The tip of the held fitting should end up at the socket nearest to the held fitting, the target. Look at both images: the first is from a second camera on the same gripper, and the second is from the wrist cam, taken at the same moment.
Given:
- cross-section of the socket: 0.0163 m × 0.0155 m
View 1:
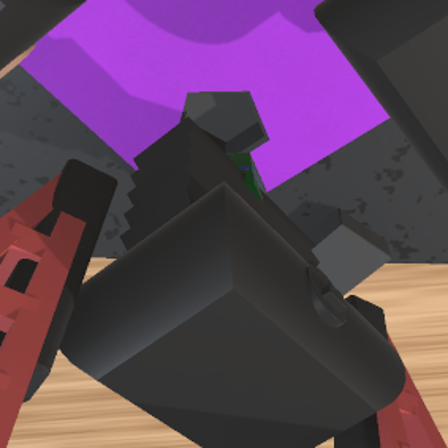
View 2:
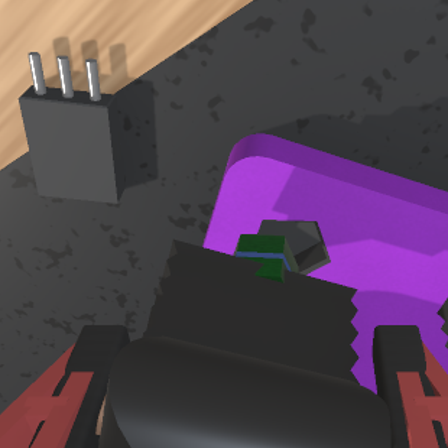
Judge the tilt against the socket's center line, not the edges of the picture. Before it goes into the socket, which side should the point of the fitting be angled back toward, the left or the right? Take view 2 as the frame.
It should be angled back toward the left.
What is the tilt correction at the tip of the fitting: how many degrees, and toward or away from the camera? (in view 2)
6° away from the camera
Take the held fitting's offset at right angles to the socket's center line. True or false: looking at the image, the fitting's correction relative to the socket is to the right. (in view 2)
True
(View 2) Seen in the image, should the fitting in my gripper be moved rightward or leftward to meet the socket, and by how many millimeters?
Rightward, 5 mm
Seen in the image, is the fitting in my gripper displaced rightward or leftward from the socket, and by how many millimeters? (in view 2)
Leftward, 5 mm
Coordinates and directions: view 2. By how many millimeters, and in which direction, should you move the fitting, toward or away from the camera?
4 mm away from the camera
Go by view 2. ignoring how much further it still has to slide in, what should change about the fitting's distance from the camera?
make it farther
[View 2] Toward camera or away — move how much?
4 mm away from the camera.
